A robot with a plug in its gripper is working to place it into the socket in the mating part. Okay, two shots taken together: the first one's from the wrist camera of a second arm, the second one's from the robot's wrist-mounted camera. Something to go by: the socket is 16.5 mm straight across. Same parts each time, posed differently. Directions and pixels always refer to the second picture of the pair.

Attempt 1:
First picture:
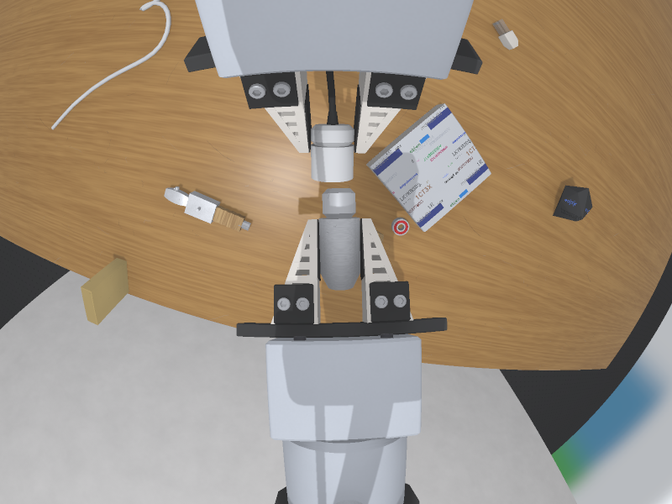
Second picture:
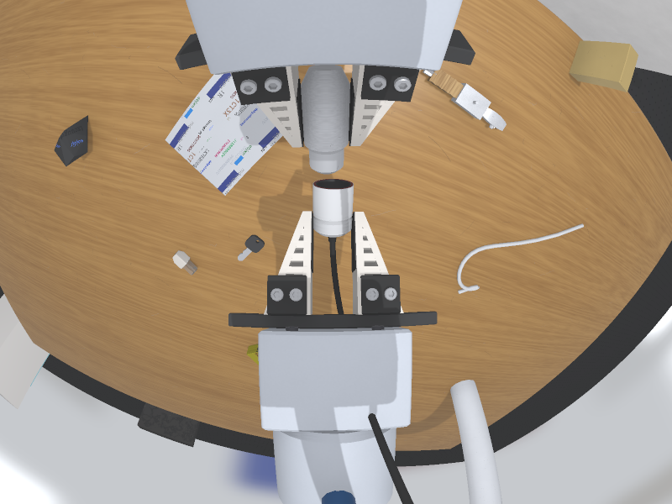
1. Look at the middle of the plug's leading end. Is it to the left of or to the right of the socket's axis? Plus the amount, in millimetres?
3.2 mm left
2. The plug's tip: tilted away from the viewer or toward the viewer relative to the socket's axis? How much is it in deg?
20° away
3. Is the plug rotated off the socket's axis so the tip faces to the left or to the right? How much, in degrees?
1° right
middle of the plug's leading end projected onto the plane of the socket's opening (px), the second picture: (326, 181)

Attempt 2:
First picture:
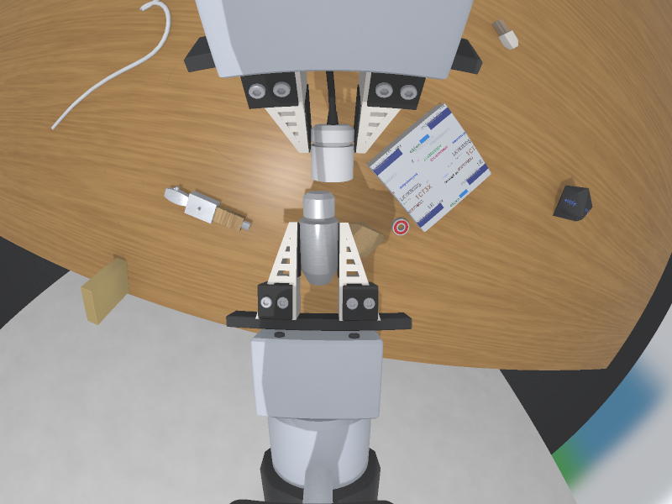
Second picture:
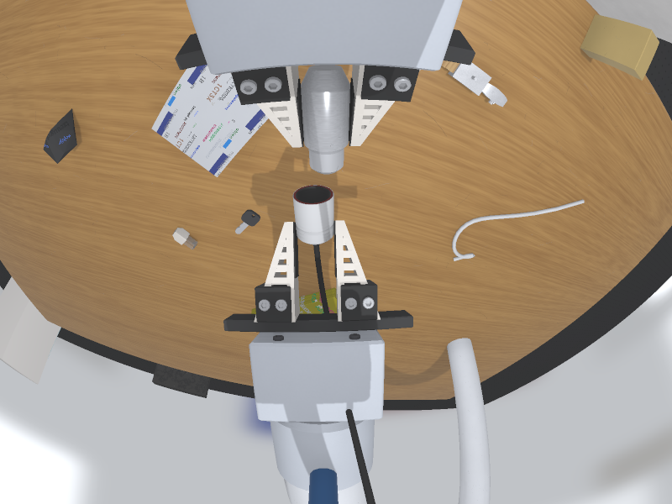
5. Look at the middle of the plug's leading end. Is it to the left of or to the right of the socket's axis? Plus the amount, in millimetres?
6.7 mm right
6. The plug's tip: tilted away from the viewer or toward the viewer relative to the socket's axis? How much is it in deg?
8° away
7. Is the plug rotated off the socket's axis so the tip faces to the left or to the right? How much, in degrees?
0°
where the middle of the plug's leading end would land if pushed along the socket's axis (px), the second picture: (327, 186)

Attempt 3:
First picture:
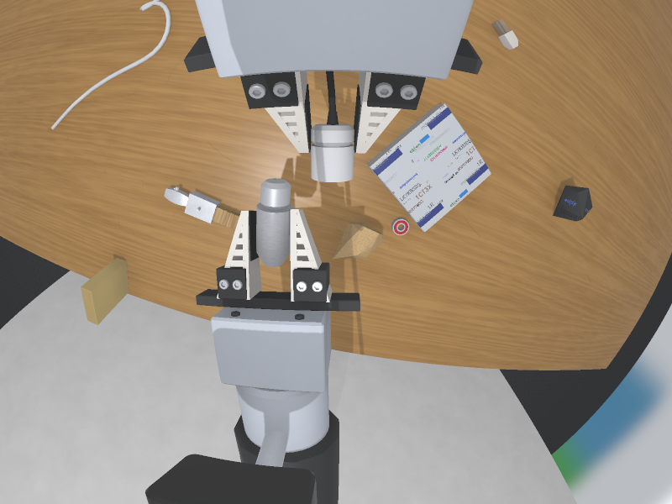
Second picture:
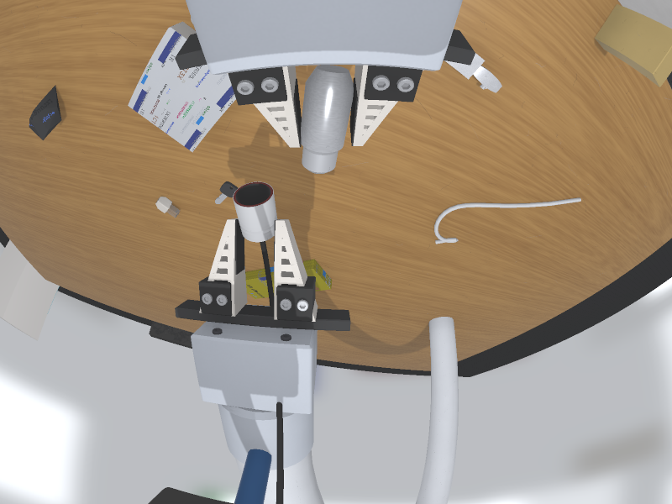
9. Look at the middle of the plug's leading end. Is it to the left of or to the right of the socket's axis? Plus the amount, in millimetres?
31.1 mm right
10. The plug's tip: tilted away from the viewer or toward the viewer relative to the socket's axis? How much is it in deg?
2° away
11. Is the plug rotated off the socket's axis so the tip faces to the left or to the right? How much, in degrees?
6° left
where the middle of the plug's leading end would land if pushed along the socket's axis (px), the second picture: (318, 176)

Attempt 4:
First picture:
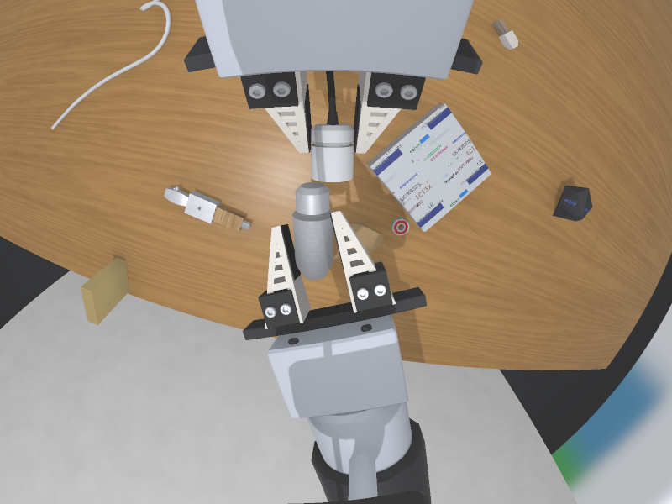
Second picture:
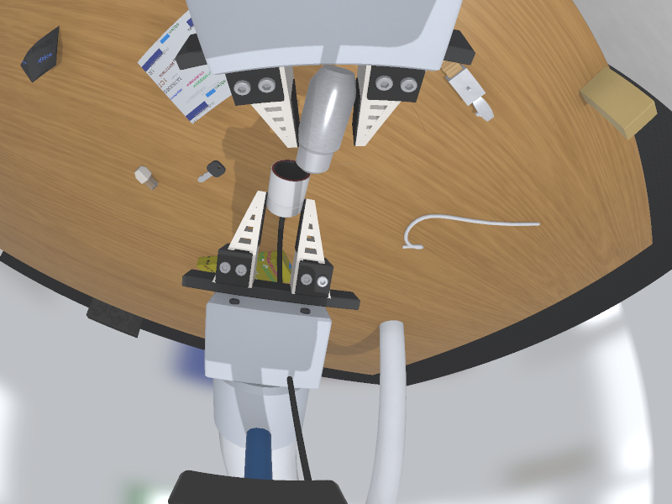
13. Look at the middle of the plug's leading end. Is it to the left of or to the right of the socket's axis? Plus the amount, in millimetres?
9.1 mm right
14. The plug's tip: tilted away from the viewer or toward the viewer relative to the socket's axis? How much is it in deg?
0°
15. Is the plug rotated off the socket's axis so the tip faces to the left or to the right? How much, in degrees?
0°
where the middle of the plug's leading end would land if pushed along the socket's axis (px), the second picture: (309, 173)

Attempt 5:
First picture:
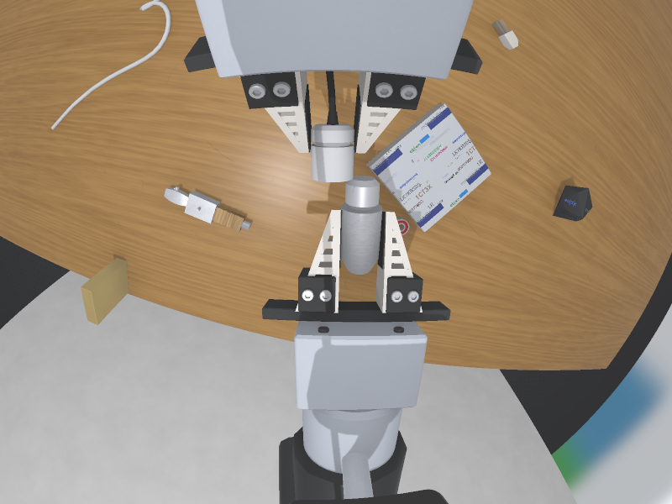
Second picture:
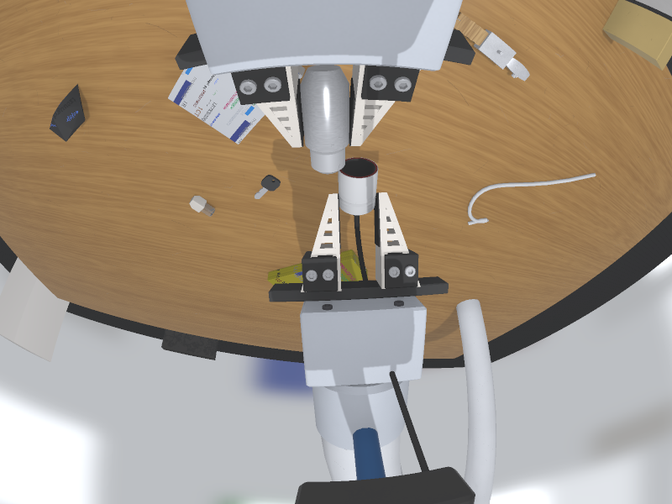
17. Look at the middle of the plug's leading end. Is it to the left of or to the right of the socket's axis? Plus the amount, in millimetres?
14.0 mm left
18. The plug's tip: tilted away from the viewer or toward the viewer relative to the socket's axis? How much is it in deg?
1° away
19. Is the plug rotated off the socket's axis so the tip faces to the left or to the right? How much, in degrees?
0°
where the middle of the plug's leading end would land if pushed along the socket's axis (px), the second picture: (328, 168)

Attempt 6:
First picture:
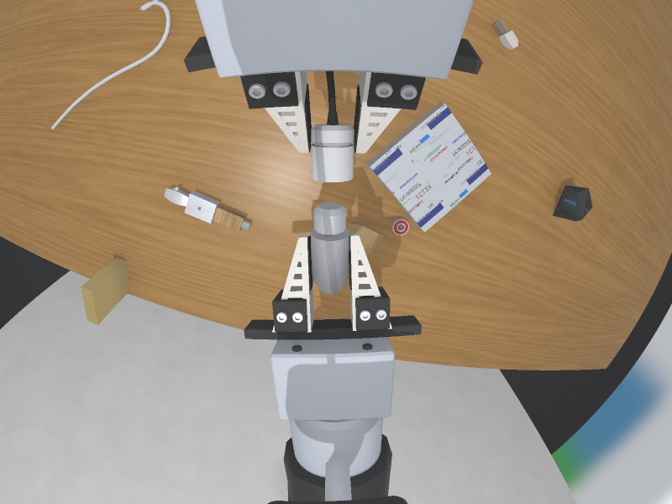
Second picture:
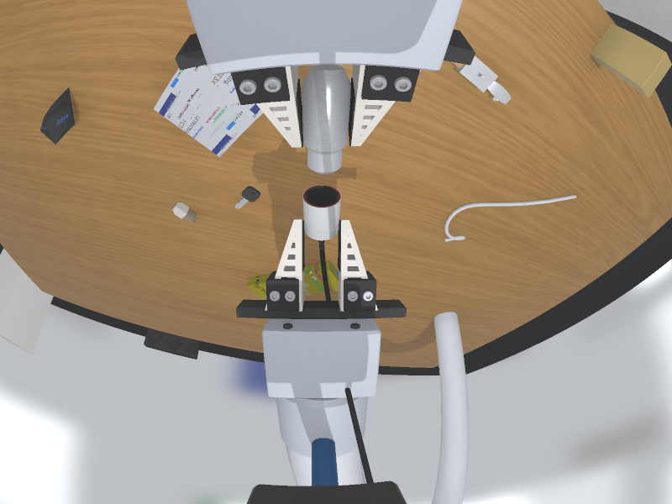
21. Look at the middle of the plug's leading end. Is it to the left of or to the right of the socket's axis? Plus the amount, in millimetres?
0.9 mm right
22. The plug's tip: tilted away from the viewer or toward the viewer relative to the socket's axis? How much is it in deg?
0°
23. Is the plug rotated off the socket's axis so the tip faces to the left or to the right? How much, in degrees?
0°
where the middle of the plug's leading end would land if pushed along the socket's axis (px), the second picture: (323, 193)
